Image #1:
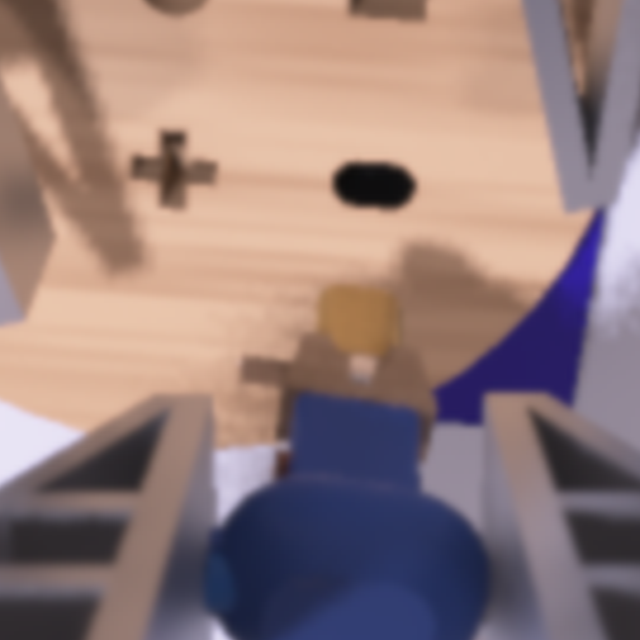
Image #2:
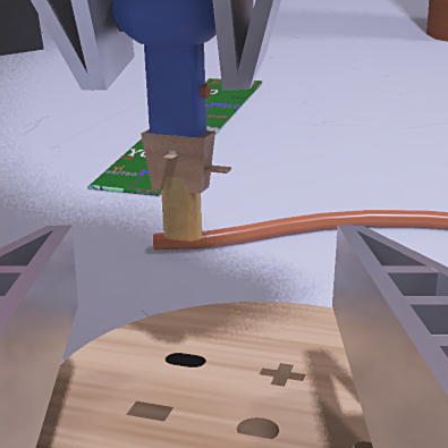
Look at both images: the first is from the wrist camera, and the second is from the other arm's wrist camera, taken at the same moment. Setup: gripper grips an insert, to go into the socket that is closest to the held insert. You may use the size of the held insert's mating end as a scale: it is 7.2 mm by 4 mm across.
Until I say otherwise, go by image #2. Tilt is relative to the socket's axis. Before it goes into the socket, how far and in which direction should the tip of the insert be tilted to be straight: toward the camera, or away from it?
2° toward the camera
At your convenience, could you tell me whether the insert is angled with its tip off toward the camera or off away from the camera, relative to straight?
Away
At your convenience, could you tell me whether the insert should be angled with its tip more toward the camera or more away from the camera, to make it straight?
Toward
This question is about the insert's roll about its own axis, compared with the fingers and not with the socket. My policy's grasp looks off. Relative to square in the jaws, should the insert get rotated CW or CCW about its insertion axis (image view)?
CCW
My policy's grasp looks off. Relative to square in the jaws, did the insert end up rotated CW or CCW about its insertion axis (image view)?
CW
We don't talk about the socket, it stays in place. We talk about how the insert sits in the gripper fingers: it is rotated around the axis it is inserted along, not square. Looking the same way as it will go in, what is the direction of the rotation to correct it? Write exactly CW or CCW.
CCW
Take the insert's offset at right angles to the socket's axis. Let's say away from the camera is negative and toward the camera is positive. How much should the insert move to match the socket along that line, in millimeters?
-2 mm
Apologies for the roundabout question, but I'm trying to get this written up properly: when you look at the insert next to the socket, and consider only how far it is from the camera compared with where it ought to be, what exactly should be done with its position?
Move it farther from the camera
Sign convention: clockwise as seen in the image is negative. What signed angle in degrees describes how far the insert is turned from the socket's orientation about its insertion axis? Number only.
-6
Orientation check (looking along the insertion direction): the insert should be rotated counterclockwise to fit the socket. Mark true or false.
True
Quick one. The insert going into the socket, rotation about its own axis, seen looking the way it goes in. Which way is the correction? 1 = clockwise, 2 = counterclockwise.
2
